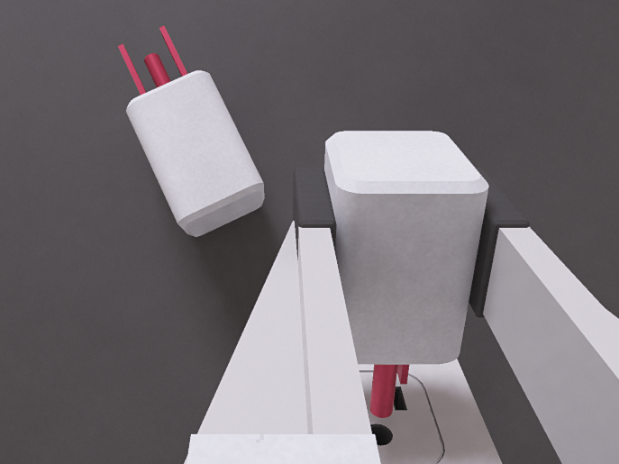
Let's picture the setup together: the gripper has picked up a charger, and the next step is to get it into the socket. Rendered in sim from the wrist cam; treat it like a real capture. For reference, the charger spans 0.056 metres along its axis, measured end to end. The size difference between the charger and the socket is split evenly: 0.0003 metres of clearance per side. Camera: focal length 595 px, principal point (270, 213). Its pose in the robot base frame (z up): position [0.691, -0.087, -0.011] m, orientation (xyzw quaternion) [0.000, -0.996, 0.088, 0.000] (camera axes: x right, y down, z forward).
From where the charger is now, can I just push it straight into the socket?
Yes. It's lined up and straight, so slide it straight in.
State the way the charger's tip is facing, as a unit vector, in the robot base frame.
[0.00, 0.81, -0.59]
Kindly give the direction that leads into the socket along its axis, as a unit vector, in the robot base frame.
[0.00, 0.81, -0.59]
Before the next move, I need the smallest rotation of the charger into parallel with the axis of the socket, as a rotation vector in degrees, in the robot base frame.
[0, 0, 0]
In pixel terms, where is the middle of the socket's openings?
(374, 414)
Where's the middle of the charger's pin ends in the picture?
(376, 391)
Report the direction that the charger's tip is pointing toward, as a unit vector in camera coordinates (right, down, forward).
[0.00, 0.90, 0.44]
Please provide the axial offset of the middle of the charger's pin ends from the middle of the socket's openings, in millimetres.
7
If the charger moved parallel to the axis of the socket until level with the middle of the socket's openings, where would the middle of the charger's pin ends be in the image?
(374, 414)
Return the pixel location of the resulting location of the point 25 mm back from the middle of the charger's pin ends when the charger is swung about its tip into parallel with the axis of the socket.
(386, 296)
